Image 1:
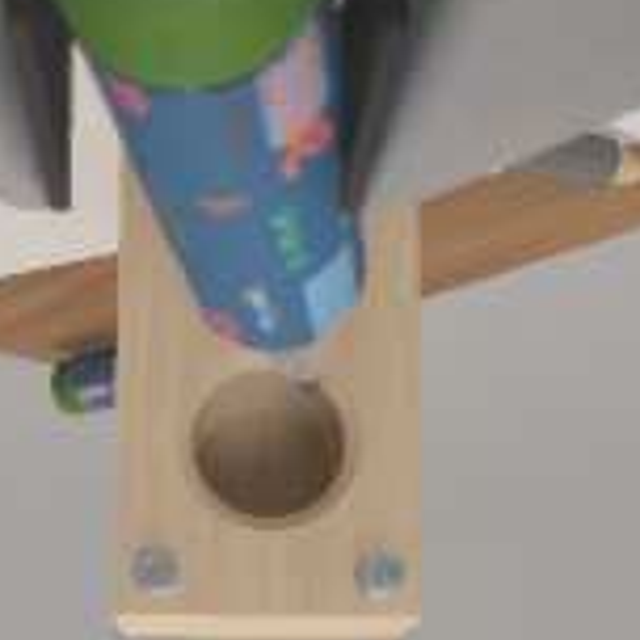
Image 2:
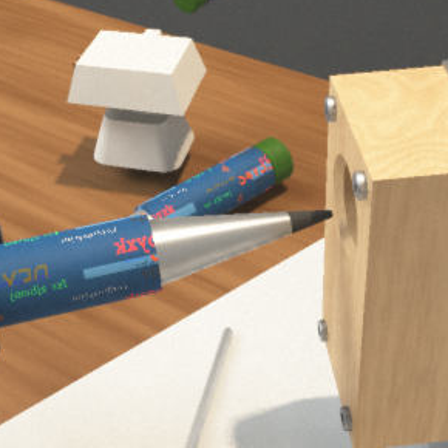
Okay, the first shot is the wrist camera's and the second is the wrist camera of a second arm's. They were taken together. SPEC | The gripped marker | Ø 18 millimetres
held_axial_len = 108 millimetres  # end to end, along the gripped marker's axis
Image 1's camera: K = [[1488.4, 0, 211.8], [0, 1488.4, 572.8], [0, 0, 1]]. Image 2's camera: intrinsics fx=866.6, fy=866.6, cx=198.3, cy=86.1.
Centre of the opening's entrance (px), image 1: (269, 439)
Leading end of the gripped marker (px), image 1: (309, 387)
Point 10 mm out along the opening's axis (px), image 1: (273, 420)
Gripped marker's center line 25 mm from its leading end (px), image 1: (292, 324)
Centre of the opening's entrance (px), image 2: (345, 205)
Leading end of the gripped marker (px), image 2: (331, 213)
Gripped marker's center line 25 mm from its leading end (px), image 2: (230, 235)
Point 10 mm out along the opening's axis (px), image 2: (301, 210)
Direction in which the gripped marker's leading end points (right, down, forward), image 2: [0.97, -0.18, 0.16]
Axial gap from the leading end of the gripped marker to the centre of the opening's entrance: 1.8 mm
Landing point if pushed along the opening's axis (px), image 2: (339, 212)
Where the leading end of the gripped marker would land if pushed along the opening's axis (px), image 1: (308, 391)
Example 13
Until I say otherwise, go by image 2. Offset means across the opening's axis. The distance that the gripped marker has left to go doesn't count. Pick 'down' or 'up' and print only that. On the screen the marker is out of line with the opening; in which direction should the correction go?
up
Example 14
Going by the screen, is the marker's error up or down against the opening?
The error is down on the screen.
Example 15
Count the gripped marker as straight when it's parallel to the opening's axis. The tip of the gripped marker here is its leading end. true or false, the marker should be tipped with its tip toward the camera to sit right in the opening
true
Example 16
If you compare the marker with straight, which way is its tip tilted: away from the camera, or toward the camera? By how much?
Away from the camera, 5.9 degrees
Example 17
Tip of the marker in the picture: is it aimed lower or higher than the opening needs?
higher
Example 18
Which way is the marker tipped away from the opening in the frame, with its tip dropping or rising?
rising
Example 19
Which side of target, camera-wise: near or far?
Far.
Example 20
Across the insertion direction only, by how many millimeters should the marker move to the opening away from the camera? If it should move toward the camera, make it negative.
-8.0 mm
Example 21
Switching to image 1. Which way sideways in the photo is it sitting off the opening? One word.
right
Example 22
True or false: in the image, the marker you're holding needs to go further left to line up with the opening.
True
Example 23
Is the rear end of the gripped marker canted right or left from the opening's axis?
Left
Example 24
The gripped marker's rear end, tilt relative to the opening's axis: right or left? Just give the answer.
Left
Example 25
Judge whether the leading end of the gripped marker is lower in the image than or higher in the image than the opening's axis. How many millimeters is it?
6.4 mm higher
